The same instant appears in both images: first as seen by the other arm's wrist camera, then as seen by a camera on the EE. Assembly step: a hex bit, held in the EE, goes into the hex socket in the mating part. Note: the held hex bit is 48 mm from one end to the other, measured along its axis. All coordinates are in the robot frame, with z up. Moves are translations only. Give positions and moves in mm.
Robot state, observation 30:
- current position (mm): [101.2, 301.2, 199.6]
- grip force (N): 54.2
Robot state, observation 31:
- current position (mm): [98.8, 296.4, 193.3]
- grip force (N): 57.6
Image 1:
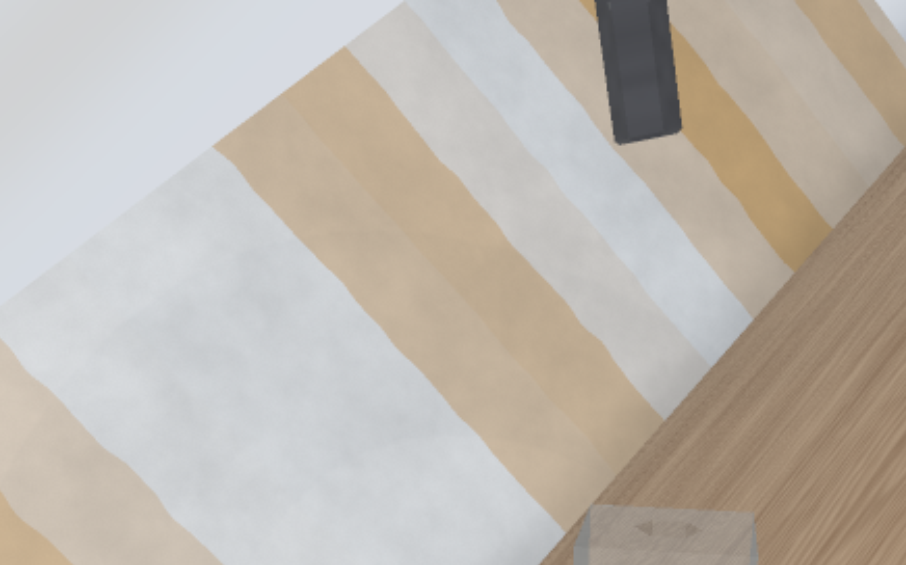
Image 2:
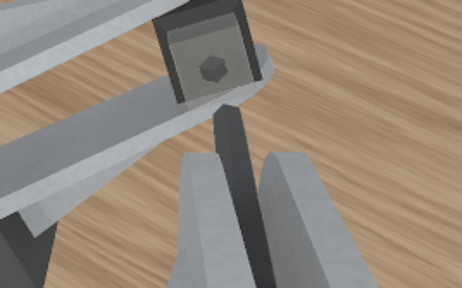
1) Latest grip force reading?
57.6 N
